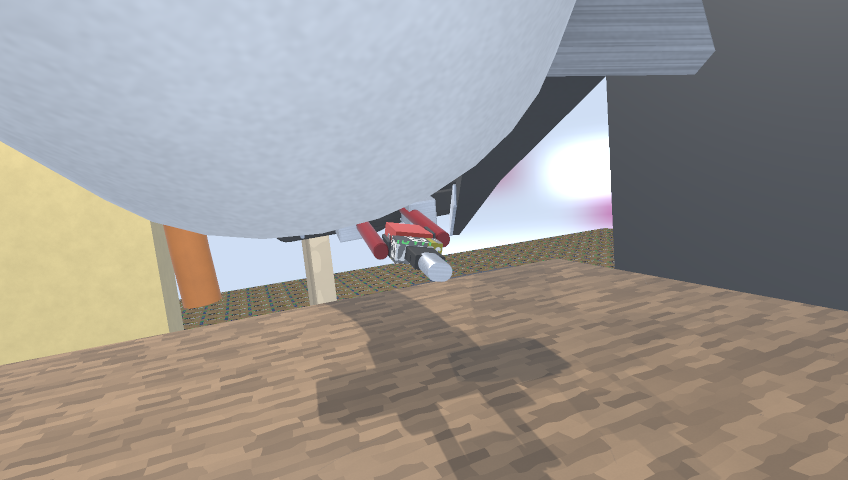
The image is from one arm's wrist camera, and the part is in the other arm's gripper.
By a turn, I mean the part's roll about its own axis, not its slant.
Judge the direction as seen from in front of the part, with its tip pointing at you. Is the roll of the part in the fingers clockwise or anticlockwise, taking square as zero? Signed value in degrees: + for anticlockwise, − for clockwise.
-15
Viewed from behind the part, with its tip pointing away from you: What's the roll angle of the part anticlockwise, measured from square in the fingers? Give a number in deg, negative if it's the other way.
15
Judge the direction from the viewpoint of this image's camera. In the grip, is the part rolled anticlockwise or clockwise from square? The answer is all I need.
clockwise
